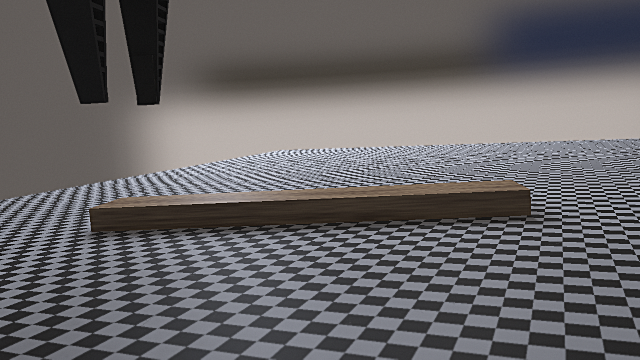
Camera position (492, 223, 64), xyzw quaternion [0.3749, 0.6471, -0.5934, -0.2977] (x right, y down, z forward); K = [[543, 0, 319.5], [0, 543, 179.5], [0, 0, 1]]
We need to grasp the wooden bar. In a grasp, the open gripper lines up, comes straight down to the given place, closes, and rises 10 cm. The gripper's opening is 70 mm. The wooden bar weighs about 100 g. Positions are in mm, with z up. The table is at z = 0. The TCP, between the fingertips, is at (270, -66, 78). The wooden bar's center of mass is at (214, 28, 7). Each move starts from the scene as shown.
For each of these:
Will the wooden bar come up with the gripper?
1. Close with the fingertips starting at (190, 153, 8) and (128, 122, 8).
Yes.
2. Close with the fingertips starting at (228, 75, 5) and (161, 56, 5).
Yes.
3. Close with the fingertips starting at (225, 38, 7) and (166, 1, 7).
No.
